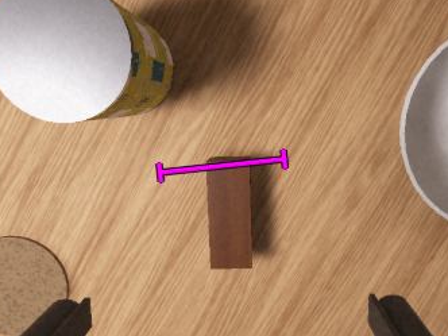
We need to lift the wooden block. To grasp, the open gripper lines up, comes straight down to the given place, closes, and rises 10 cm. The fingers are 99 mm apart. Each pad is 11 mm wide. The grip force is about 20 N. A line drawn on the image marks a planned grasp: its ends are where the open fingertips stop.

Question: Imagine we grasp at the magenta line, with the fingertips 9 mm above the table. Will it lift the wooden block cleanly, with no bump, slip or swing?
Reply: Yes
